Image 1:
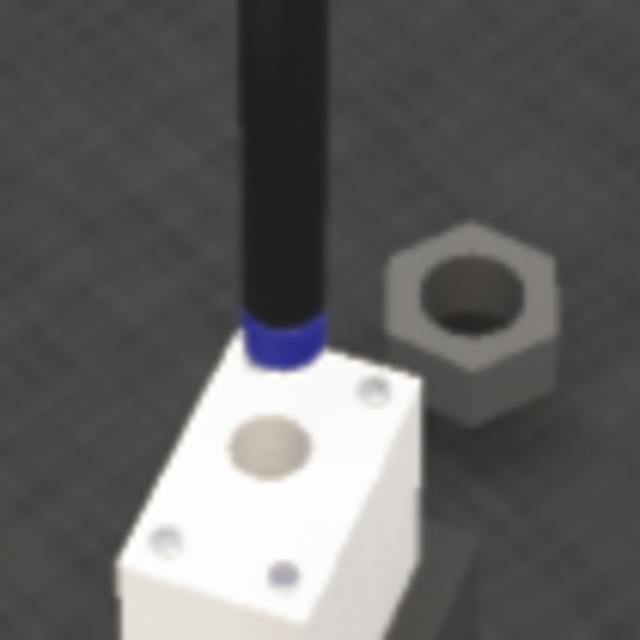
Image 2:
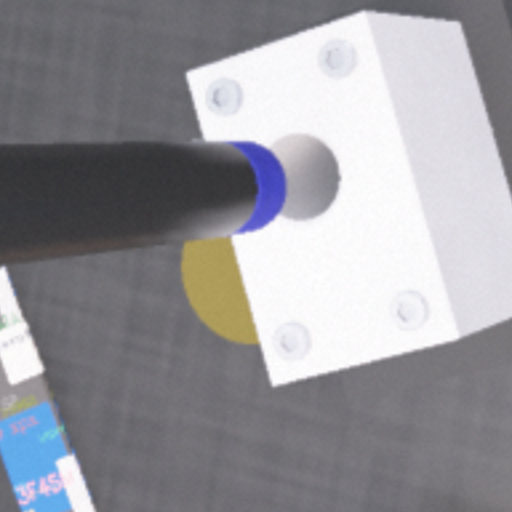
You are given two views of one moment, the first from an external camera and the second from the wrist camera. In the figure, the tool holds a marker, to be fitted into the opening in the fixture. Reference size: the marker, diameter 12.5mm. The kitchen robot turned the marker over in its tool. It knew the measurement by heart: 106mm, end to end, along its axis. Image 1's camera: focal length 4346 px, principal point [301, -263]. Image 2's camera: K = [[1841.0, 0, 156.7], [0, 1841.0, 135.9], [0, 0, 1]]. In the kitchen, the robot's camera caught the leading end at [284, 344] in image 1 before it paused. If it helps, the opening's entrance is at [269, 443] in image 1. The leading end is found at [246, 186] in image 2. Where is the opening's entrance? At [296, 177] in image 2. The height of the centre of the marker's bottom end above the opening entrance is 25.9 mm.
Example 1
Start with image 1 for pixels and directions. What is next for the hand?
Move the marker 2.6 mm left and 2.2 mm to the far side. Then push it straight in.
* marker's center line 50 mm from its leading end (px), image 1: [283, 113]
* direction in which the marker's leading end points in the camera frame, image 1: [0.00, 0.74, 0.67]
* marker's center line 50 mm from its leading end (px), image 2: [62, 200]
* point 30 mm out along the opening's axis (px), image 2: [210, 186]
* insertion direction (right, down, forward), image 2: [0.45, -0.02, 0.89]
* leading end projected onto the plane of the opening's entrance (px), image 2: [318, 178]
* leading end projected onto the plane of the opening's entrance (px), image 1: [286, 454]
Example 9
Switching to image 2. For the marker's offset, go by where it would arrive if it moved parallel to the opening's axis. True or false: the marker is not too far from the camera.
True
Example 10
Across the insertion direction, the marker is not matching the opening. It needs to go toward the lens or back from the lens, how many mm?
Back from the lens, 3.4 mm.
